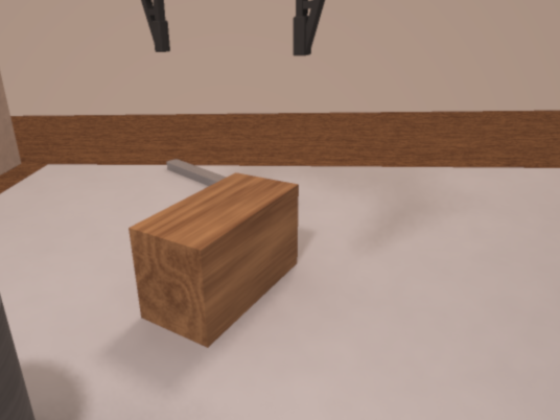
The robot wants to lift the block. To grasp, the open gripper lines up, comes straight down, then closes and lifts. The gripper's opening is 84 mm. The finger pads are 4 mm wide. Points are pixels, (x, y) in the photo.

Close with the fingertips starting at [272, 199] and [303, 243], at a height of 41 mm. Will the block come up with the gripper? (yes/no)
no
